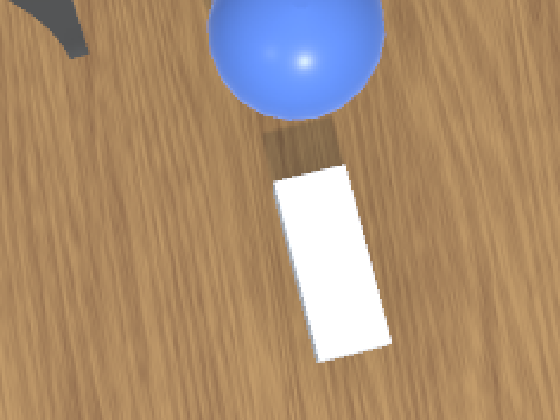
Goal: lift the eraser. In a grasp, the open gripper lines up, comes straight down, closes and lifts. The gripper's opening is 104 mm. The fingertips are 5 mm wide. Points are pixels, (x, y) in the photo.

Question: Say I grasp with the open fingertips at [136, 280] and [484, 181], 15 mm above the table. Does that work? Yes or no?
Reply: No
